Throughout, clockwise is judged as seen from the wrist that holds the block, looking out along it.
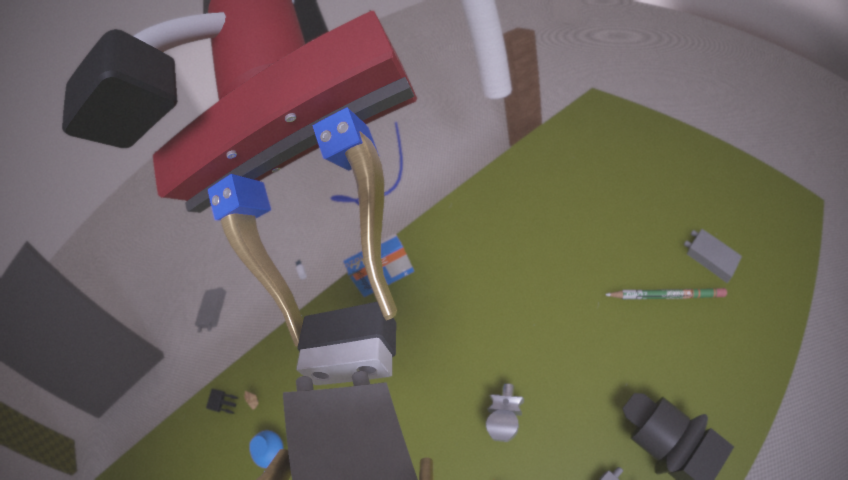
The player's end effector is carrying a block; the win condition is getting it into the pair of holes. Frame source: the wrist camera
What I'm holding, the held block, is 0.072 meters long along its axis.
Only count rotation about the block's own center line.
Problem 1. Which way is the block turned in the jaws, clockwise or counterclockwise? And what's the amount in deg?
Clockwise, 13°
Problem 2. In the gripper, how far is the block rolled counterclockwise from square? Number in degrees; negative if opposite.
-13
